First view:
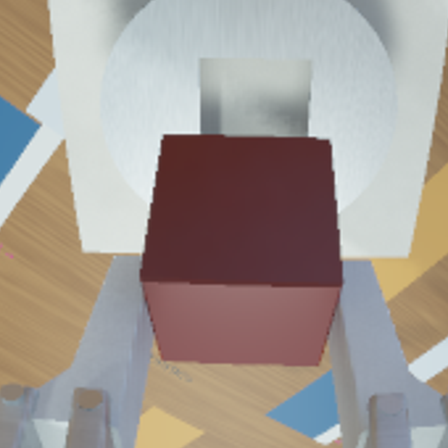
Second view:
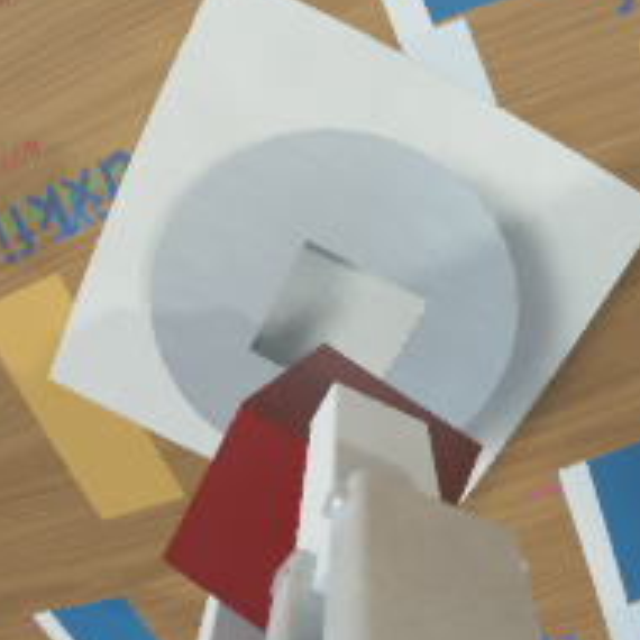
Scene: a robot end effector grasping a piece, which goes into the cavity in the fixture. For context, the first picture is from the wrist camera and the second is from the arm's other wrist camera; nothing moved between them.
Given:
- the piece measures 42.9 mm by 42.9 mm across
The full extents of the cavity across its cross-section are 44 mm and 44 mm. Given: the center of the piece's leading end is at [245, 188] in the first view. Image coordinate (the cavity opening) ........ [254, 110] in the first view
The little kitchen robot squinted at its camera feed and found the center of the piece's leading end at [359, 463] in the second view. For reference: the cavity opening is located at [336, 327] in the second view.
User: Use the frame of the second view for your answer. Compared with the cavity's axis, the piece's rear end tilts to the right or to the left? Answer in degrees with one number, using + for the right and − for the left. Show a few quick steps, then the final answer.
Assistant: Leading end at [359, 463]
30 mm back along its center line: [315, 520]
If it were straight, that would be at [354, 544]
The difference has a component of 41.7 px to the left
At about 4.92 px/mm, that's 41.7 / 4.92 = 8.5 mm
Its rear end leans asin(8.5 / 30) = 16° that way, so its leading end points to the right
Answer: -16

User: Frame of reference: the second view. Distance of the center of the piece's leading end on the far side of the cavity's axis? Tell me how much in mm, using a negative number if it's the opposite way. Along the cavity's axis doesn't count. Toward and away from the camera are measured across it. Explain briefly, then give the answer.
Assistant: The second view: leading end at [359, 463], cavity at [336, 327]
The first view: leading end at [245, 188], cavity at [254, 110]
Let g be the gap along the axis, d the offset away from the second view's camera, and s the offset to the right in the second view
s ≈ 10.6 mm
In the second view it looks 30.9 mm out along the axis: 0.41 g + 0.91 d - 0.05 s = 30.9
In the first view it looks 21.7 mm out along the axis: 0.41 g - 0.3 d - 0.86 s = 21.7
Solving: g = 75.5 mm, d = 0.5 mm
Answer: +0.5

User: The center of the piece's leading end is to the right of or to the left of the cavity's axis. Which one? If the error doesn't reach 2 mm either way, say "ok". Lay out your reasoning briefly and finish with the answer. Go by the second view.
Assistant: Leading end at [359, 463], cavity at [336, 327]
Gap along the axis ≈ 76.0 mm
Pushed straight in, it lands at [368, 332]
Its miss has a component of 32.6 px to the right
Scale that way ≈ 3.07 px/mm
Offset = 32.6 / 3.07 = 10.6 mm
Answer: right

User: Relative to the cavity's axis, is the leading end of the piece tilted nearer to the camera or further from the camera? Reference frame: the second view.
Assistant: further
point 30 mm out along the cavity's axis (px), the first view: [255, 144]
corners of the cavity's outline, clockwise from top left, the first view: [199, 57], [312, 59], [306, 159], [201, 157]
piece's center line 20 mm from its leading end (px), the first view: [243, 246]
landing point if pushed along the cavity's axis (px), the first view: [246, 86]
